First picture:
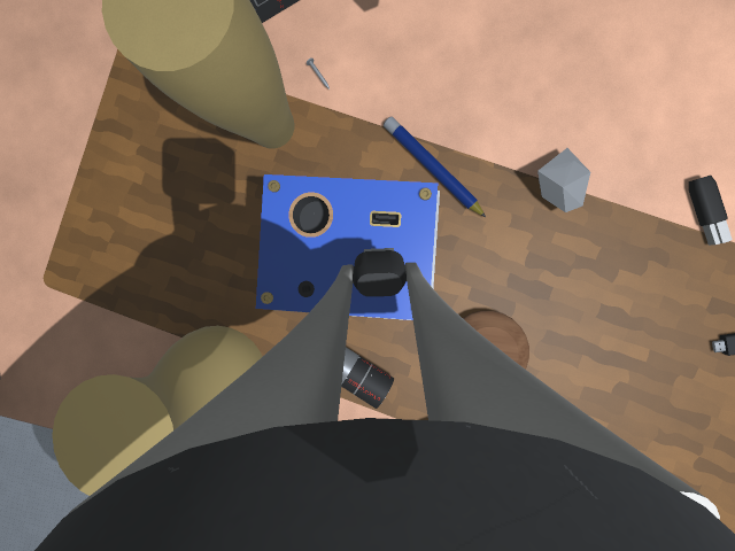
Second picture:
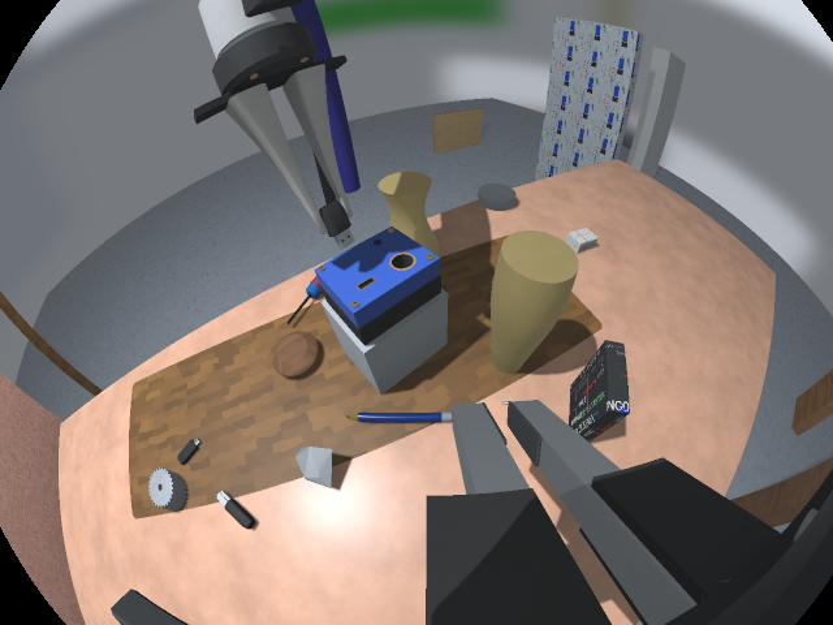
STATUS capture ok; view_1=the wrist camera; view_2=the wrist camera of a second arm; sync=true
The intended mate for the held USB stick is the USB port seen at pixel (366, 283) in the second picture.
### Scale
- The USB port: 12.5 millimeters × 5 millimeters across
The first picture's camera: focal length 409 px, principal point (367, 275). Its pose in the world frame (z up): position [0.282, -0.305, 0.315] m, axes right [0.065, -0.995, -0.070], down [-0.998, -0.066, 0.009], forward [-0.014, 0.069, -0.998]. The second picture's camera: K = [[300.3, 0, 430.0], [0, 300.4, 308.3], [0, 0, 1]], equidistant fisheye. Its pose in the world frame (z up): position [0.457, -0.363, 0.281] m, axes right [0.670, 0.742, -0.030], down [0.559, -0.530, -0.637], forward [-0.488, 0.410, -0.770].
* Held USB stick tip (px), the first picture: (379, 253)
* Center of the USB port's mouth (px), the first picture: (385, 219)
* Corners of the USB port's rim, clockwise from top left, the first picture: (372, 212), (399, 214), (398, 225), (371, 223)
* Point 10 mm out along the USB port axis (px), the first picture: (384, 216)
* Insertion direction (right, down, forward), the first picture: [0.07, -0.01, 1.00]
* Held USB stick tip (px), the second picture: (347, 245)
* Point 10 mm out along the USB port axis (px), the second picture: (363, 273)
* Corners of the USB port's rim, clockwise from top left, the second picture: (357, 285), (371, 277), (374, 280), (361, 289)
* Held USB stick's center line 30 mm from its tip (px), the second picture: (330, 209)
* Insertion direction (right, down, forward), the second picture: [0.03, 0.64, 0.77]
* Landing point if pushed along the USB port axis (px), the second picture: (355, 271)
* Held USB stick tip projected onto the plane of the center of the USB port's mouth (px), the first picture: (381, 256)
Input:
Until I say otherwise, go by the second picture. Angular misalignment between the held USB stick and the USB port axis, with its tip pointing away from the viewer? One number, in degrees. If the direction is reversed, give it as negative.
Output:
-17
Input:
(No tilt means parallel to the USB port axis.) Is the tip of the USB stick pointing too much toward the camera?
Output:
Yes
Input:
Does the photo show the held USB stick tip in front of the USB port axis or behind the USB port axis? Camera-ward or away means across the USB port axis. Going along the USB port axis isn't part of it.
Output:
Behind
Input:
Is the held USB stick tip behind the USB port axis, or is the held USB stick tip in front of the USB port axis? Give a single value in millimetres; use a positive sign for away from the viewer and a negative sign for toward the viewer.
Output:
+16.3
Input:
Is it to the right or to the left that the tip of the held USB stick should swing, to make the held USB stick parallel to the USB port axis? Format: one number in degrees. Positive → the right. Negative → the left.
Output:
-11
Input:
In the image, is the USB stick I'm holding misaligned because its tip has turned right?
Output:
Yes
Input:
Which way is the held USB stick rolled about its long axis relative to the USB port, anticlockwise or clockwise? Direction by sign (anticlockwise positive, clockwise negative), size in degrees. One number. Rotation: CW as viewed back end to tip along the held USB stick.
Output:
+6
